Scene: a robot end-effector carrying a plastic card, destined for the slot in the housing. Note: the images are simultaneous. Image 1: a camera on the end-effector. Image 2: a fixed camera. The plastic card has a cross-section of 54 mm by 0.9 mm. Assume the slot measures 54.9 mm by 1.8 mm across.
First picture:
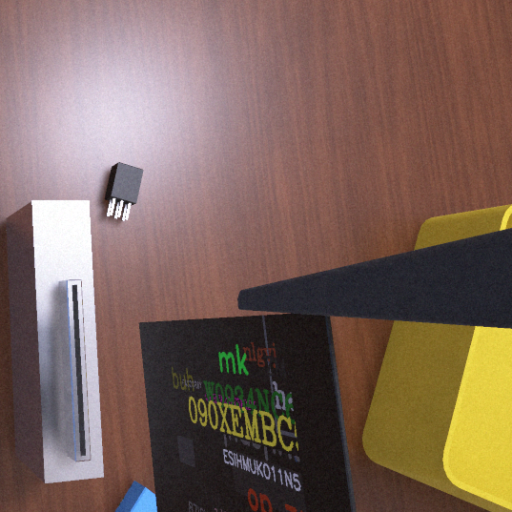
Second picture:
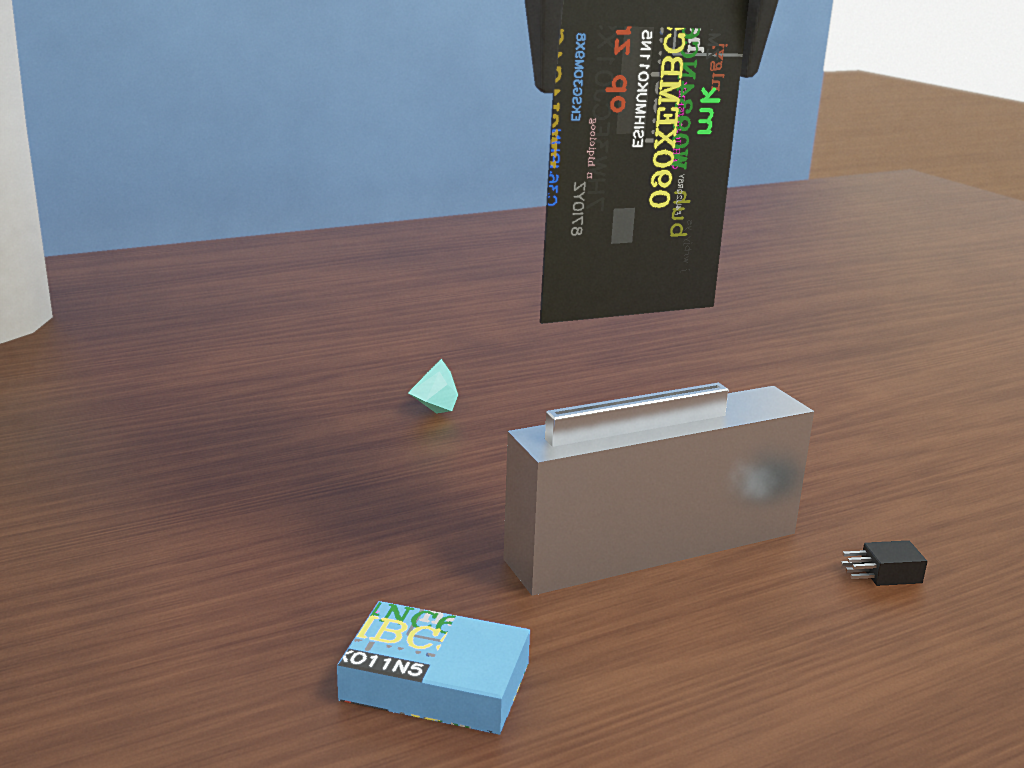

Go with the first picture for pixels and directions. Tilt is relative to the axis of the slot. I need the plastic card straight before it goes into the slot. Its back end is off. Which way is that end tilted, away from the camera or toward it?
Toward the camera.
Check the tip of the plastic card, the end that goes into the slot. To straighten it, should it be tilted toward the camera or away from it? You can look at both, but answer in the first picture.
Toward the camera
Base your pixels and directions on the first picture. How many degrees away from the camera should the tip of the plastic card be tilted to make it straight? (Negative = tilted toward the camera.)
-3°
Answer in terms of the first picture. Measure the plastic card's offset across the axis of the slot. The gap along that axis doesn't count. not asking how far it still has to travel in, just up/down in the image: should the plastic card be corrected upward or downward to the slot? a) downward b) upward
b
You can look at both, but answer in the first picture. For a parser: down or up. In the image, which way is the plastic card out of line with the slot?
down
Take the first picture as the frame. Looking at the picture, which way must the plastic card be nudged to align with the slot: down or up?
Up
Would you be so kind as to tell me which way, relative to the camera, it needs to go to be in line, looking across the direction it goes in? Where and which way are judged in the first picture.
Toward the camera
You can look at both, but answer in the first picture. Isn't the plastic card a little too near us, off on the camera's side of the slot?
No
